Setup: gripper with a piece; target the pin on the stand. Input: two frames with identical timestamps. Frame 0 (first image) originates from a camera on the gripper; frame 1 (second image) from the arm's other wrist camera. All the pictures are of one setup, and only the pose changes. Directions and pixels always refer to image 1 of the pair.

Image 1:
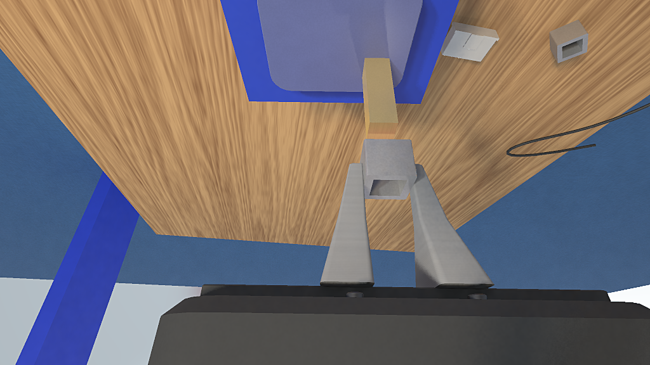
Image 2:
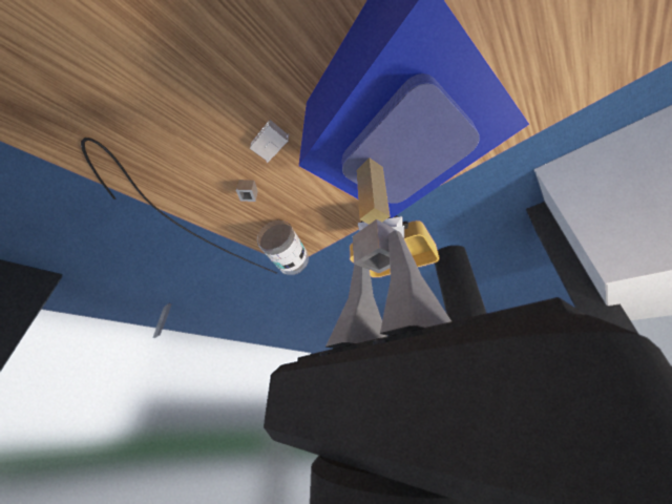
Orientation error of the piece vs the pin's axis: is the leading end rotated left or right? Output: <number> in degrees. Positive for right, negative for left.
0

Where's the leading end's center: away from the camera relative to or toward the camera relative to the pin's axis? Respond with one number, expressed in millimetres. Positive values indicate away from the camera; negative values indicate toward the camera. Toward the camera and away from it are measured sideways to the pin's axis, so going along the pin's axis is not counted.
0

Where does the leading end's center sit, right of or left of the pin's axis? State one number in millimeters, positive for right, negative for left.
0

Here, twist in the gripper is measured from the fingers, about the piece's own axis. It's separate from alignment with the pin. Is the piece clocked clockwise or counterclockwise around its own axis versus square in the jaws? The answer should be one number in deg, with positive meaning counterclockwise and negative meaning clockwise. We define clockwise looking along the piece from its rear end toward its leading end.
0

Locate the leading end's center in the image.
(383, 152)

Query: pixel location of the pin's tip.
(381, 131)

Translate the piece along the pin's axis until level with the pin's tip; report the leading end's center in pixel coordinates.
(381, 131)

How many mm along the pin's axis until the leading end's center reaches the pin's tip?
12 mm

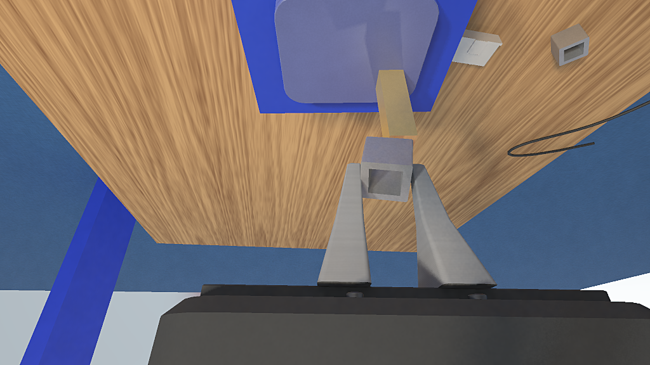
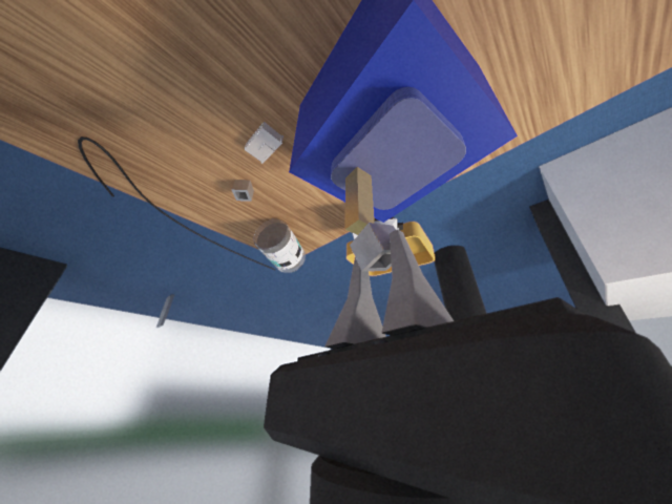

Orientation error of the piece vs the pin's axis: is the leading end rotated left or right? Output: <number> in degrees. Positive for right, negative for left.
8

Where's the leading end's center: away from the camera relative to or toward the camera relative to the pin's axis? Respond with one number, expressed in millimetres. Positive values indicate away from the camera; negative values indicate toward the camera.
-4

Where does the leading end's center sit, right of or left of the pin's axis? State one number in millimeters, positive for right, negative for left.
-7

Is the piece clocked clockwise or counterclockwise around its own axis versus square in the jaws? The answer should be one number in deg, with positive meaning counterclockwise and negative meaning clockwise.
4

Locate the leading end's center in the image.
(387, 155)

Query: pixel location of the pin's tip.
(400, 144)

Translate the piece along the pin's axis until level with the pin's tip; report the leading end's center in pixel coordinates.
(385, 141)

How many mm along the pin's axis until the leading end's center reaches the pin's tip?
8 mm

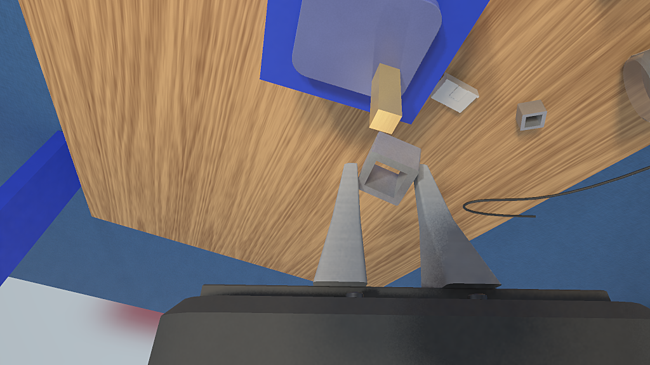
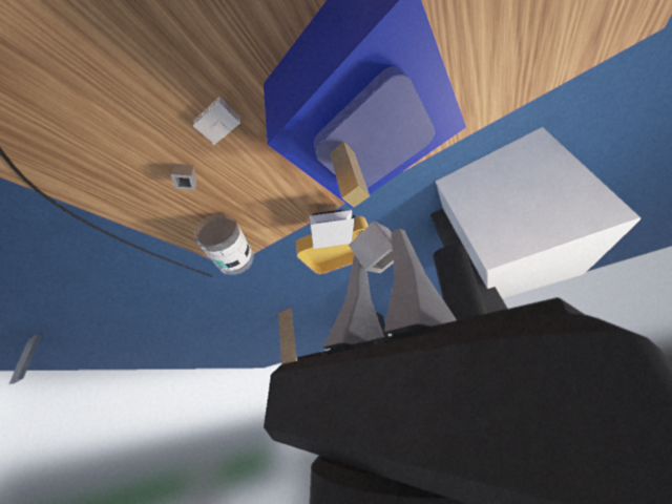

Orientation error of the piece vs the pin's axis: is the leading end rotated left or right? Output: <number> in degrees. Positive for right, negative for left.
8

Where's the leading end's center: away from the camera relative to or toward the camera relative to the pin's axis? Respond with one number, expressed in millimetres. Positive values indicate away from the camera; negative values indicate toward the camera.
-3

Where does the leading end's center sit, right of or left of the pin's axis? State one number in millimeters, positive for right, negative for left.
3

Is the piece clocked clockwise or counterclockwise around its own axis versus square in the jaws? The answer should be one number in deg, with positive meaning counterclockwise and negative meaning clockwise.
-16

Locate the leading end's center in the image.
(391, 157)

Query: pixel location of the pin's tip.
(385, 122)

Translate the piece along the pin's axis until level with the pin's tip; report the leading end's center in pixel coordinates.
(390, 117)

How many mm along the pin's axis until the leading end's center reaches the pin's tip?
28 mm

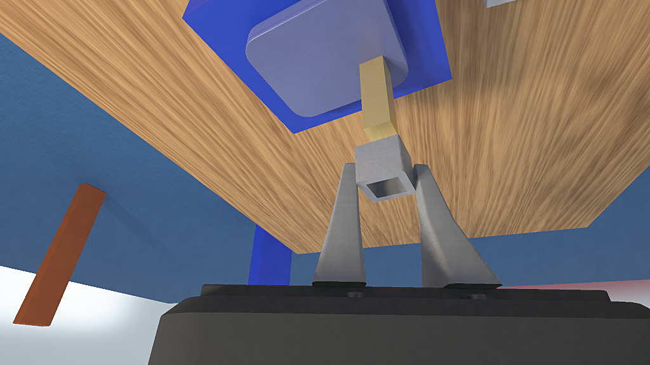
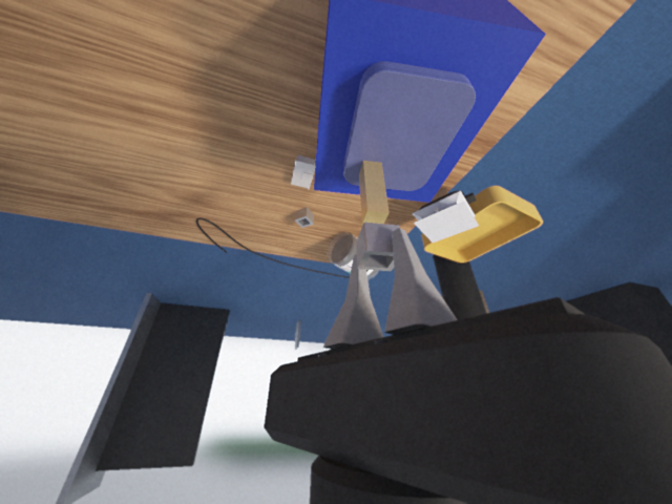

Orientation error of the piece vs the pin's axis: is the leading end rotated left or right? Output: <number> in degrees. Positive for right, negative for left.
0

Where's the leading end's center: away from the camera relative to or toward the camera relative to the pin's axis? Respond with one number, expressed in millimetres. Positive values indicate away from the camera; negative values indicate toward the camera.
0

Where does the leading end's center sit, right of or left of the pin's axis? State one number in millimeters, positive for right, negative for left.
0

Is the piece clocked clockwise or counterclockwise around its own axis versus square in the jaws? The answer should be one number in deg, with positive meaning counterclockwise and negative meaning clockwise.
28

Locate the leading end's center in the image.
(383, 152)

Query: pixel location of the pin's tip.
(381, 133)

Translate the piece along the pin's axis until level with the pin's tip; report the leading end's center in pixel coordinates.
(381, 133)

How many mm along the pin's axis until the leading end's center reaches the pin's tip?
11 mm

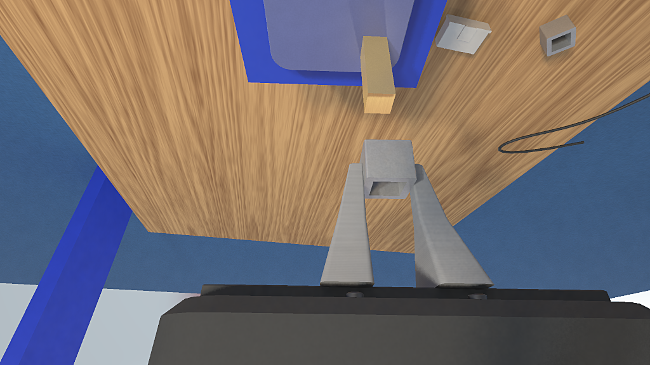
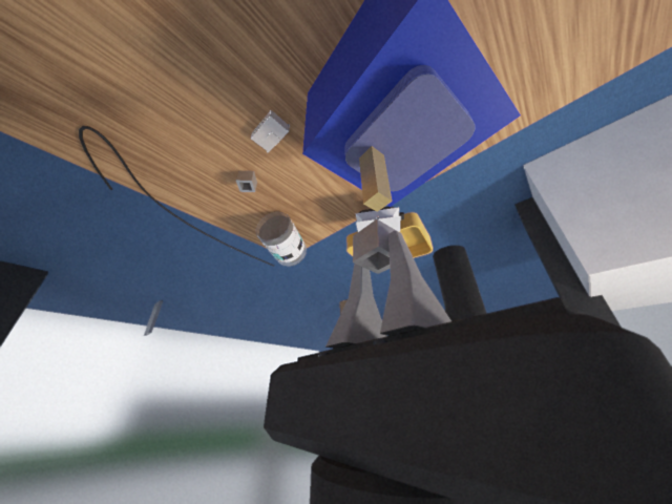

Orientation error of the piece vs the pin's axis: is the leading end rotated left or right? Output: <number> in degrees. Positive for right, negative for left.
1

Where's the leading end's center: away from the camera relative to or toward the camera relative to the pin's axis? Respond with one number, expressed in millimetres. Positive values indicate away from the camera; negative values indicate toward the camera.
4

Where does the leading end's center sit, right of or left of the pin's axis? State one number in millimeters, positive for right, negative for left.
0

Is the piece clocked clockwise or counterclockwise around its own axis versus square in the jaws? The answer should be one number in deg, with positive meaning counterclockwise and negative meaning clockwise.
0

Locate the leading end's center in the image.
(383, 152)

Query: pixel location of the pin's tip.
(379, 103)

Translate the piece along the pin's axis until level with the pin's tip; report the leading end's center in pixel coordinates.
(379, 109)

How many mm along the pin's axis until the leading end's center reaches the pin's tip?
26 mm

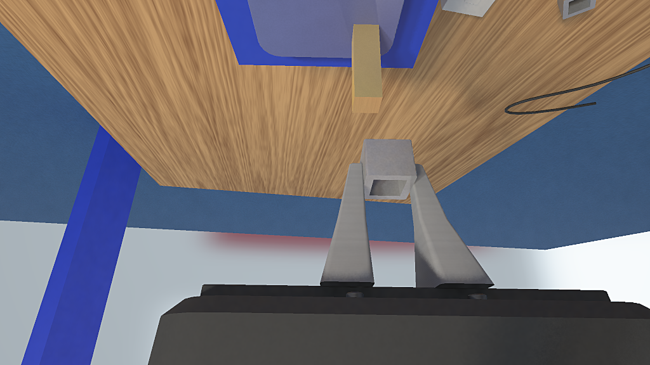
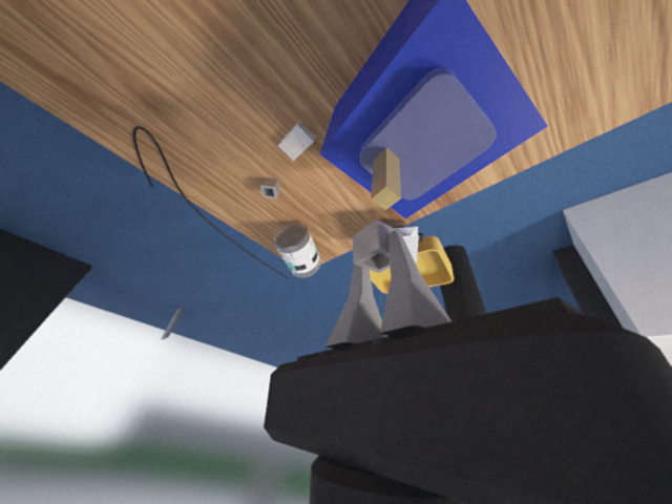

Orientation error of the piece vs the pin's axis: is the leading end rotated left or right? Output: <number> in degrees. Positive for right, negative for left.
-2

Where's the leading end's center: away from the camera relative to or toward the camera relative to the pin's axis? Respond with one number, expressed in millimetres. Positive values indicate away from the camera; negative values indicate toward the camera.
1

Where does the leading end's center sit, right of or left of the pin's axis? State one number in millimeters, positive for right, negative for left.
7

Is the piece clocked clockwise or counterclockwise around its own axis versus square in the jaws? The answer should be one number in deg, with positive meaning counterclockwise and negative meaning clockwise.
0

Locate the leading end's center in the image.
(383, 152)

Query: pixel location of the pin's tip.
(366, 105)

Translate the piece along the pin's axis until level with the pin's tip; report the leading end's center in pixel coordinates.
(381, 105)

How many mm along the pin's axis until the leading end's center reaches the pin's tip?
25 mm
